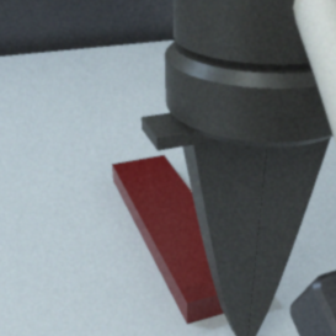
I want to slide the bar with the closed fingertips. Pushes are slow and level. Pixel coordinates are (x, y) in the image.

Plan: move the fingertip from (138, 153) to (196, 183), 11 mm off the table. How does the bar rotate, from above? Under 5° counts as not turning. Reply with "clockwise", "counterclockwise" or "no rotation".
clockwise
